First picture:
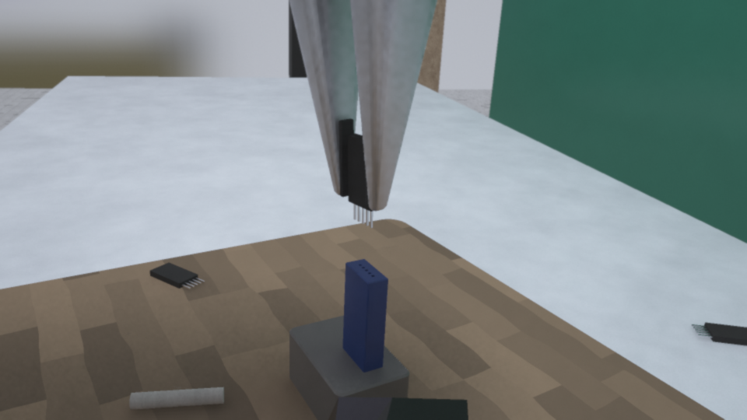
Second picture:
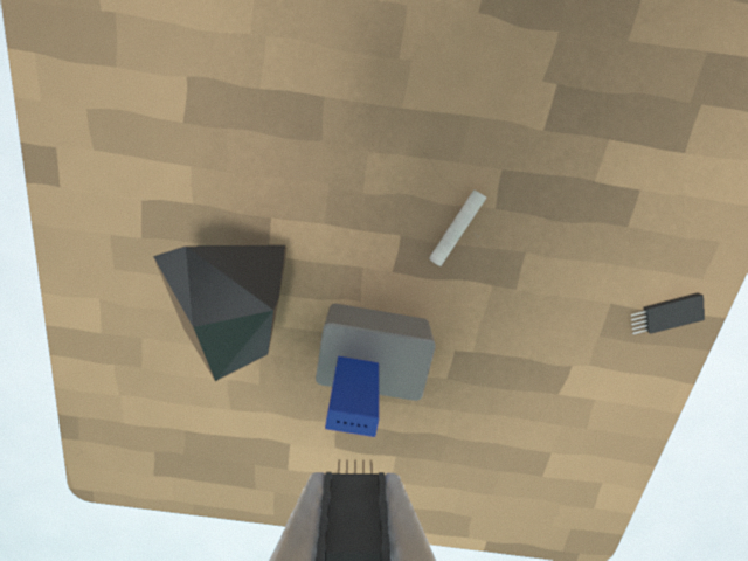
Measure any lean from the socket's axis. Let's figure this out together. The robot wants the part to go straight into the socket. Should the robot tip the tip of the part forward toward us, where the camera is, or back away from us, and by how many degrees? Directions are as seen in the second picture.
Forward toward us, 2 degrees.

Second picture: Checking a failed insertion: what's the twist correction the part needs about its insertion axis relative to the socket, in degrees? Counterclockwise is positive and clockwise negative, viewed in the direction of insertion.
-9°

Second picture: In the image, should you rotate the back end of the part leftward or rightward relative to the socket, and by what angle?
Leftward, 2°

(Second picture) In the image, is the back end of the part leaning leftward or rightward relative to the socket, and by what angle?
Rightward, 2°

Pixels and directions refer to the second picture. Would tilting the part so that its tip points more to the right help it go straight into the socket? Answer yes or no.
yes

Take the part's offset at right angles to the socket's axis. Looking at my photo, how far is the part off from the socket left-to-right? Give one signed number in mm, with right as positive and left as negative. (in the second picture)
+2.2 mm

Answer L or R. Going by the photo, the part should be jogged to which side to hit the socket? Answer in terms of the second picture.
L

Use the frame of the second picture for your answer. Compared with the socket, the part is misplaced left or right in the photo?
Right

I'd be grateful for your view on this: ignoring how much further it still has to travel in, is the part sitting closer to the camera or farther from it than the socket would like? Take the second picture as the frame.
closer
